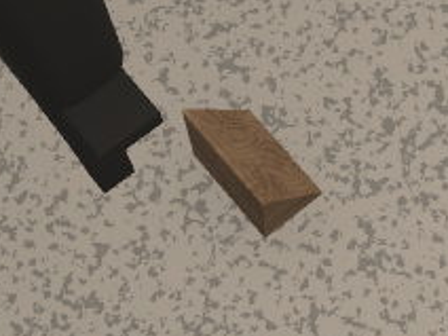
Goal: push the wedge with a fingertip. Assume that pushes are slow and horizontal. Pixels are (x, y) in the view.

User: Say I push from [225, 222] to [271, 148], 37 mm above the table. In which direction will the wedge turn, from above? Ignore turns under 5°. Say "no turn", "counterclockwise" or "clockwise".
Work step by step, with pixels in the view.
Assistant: In the view, it goes mostly up.
The center of mass is at [247, 167]. Projected to the push's height, it's at [246, 149].
The push's line passes right of the center of mass.
Pushing up, right of the center of mass, turns it counterclockwise.
Answer: counterclockwise
